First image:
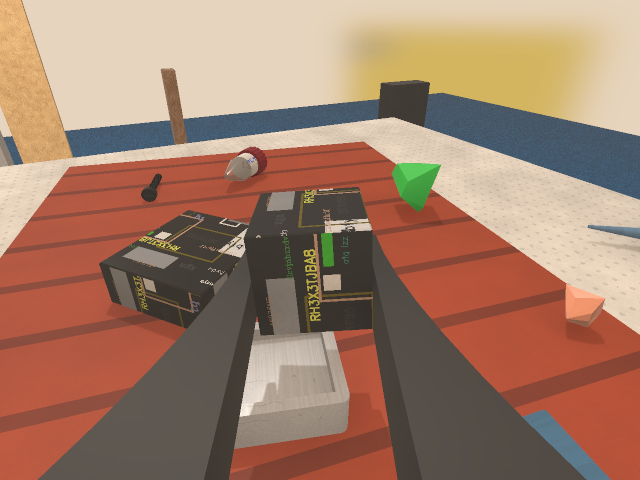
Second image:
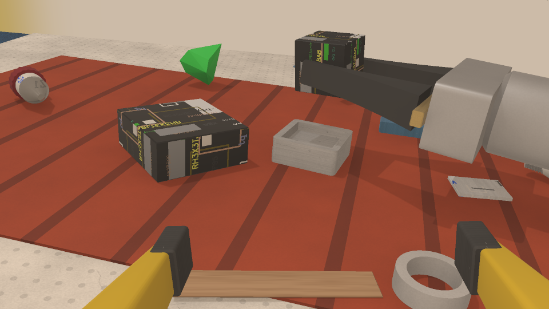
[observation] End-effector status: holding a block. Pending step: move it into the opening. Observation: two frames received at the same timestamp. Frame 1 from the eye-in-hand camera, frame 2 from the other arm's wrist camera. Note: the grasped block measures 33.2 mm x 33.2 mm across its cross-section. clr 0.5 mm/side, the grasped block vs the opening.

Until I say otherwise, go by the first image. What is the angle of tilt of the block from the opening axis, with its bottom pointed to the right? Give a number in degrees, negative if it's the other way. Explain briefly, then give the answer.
Bottom at (316, 299)
30 mm back along its center line: (309, 217)
If it were straight, that would be at (316, 220)
The difference has a component of 6.9 px to the left
At about 3.37 px/mm, that's 6.9 / 3.37 = 2.0 mm
Its top leans asin(2.0 / 30) = 4° that way, so its bottom points to the right
Answer: +4
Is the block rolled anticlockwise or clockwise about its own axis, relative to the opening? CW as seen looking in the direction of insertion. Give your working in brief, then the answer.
Across its bottom, its midline runs from (268, 302) to (365, 296)
Matched to the opening, that would run from (268, 307) to (363, 292)
So it's rolled about 8° clockwise
Answer: Clockwise
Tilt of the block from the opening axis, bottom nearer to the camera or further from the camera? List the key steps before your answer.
If it were straight, the block would be seen about 50° from end-on
It's seen about 54° from end-on
Its top leans 54 - 50 = 4° further from the camera, so its bottom points nearer to the camera
Answer: Nearer
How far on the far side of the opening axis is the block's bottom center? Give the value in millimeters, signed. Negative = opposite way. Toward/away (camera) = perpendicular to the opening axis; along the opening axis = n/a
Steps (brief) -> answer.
The first image: bottom at (316, 299), opening at (282, 359)
The second image: bottom at (329, 87), opening at (314, 133)
Let g be the gap along the axis, d the offset away from the first image's camera, and s the offset to the right in the first image
s ≈ 12.8 mm
In the first image it looks 17.7 mm out along the axis: 0.67 g + 0.74 d - 0.05 s = 17.7
In the second image it looks 6.3 mm across the axis (right is positive): -0.94 d + 0.35 s = 6.3
Solving: g = 29.5 mm, d = -1.9 mm
Answer: -1.9
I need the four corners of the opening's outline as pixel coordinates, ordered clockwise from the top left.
(237, 331), (320, 322), (335, 391), (233, 405)
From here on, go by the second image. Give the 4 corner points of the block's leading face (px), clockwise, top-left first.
(295, 90), (317, 78), (361, 84), (342, 98)
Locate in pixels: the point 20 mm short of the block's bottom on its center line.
(330, 57)
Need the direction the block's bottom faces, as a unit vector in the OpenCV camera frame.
[0.02, 0.90, 0.43]
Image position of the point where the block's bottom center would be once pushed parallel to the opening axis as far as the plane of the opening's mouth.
(324, 129)
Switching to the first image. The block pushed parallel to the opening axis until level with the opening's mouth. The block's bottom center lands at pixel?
(316, 361)
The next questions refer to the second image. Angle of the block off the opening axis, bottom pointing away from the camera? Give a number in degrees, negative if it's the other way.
+2
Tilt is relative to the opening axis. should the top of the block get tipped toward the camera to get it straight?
no
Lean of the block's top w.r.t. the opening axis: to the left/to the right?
Left
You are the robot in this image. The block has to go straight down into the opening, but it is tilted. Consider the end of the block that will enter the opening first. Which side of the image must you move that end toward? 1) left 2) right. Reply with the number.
1
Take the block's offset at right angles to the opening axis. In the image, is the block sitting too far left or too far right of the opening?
Right
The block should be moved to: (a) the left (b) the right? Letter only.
a
